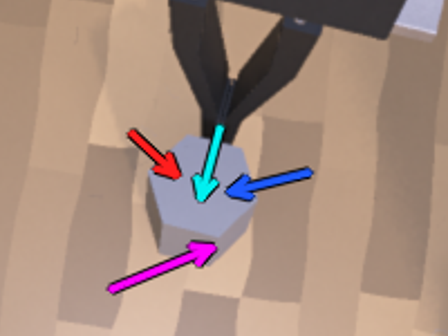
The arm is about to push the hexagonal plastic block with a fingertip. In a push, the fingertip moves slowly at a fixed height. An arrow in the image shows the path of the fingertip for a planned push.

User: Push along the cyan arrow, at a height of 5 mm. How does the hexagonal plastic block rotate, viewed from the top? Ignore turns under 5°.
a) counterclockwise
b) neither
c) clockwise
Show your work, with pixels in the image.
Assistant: The push goes from [220, 127] to [201, 197].
In the image, it goes mostly down.
The center of mass is at [198, 202]. Projected to the push's height, it's at [196, 214].
The push's line passes through the center of mass.
Pushing down, through the center of mass, slides it with almost no turn.
Answer: b
